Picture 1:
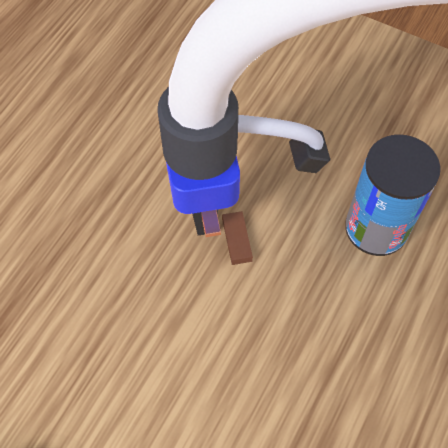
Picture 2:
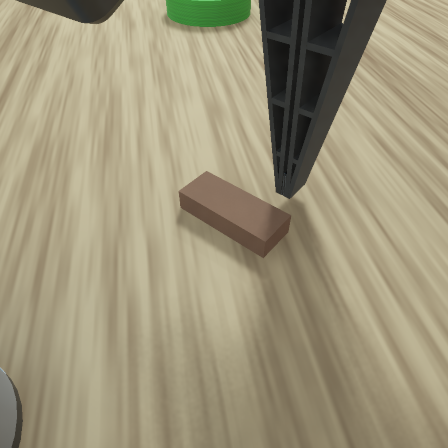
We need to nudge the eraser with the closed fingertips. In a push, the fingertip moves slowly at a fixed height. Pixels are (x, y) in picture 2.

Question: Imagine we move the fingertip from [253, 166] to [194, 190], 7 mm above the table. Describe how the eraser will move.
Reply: It slides, and turns counterclockwise by about 35° (seen from above).
